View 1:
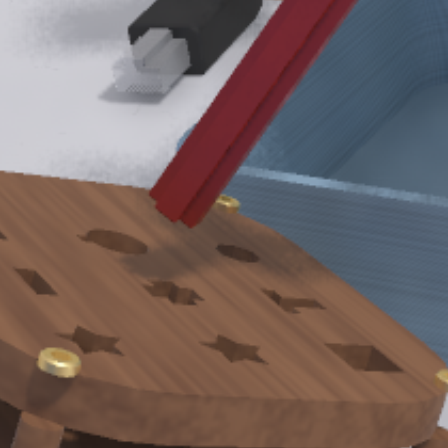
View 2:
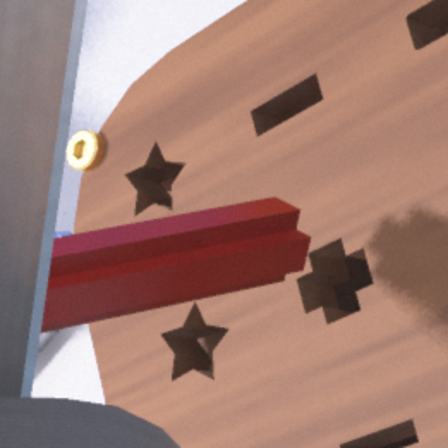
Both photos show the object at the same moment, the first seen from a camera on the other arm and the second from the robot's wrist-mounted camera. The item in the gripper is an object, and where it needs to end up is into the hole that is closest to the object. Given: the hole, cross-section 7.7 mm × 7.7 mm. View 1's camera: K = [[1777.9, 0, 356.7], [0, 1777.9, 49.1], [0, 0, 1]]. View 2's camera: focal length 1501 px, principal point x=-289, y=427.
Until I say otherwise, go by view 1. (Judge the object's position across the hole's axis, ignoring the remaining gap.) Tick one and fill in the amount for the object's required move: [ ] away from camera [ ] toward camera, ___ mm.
Toward camera, 0.8 mm

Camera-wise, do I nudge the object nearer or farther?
nearer

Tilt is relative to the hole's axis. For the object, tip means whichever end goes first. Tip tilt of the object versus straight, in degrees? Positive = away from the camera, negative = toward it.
+9°

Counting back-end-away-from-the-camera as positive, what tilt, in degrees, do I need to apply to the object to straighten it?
9 degrees

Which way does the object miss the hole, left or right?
left

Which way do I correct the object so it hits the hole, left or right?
right

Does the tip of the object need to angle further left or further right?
Further right

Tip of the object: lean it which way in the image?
Right

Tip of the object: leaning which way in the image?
Left
